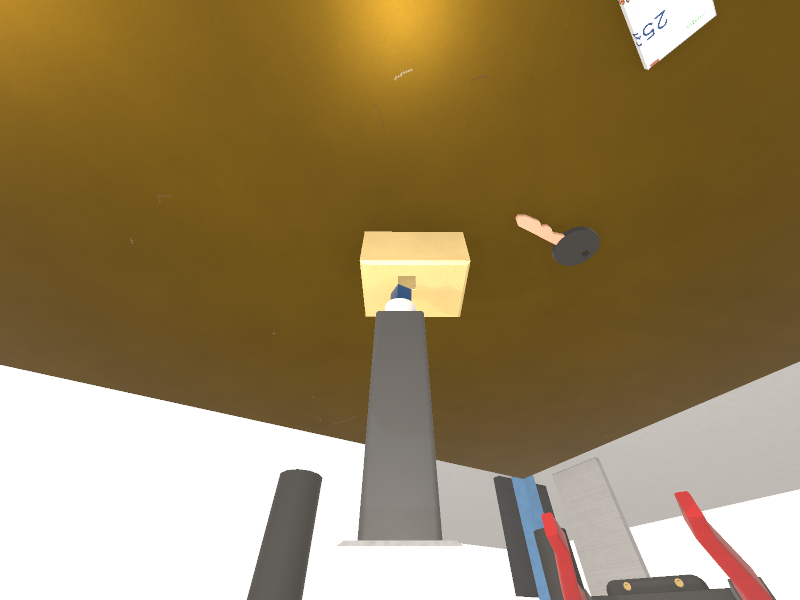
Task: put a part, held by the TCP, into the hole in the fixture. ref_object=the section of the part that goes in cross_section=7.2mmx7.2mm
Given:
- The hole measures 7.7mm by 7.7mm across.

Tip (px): (401, 291)
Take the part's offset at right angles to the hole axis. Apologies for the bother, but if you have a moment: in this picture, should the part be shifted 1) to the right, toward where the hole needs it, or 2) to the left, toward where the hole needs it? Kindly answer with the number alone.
1
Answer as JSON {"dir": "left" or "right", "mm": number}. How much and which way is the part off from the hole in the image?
{"dir": "left", "mm": 3}
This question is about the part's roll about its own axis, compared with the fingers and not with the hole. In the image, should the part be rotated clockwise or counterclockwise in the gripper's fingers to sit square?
counterclockwise
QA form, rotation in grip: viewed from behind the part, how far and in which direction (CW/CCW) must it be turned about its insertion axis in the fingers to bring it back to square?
28° CCW
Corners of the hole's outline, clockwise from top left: (398, 276), (415, 276), (415, 289), (398, 289)
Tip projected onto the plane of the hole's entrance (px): (401, 288)
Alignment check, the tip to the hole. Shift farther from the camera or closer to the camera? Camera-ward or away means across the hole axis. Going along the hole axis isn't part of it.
Closer
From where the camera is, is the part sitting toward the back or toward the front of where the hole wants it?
back
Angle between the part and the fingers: 5°
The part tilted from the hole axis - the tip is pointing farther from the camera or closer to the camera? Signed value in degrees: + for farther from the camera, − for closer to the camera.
-3
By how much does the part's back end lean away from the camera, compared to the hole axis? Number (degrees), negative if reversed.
3
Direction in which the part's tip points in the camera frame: [0.04, -0.72, 0.69]
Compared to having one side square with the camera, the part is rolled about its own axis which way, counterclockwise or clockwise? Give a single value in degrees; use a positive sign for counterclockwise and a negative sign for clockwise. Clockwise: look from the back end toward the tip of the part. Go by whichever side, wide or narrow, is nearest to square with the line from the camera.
-26
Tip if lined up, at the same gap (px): (407, 285)
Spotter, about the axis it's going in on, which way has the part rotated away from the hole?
Clockwise
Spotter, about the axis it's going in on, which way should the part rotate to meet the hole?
Counterclockwise
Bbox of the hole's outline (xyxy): [398, 276, 415, 289]
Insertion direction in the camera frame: [0.01, -0.68, 0.73]
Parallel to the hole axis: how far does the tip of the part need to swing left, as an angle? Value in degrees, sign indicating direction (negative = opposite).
2
